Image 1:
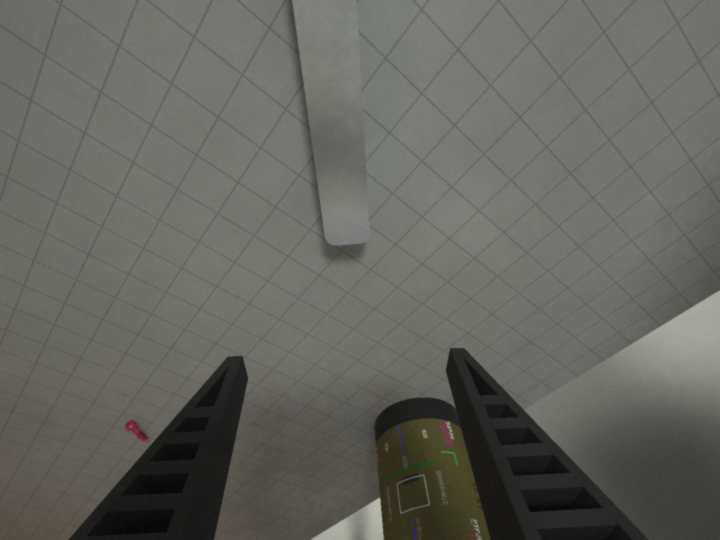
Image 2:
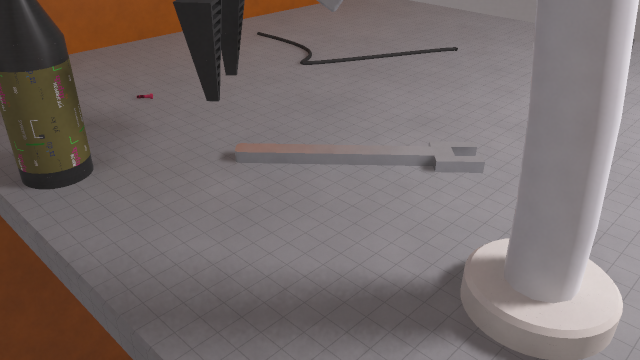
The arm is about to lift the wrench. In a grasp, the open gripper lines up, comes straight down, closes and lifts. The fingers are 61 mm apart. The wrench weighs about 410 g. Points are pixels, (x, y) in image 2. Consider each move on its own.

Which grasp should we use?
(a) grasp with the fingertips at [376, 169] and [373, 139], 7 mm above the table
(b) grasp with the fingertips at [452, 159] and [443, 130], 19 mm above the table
(a)

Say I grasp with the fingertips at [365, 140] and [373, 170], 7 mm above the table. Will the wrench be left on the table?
No.
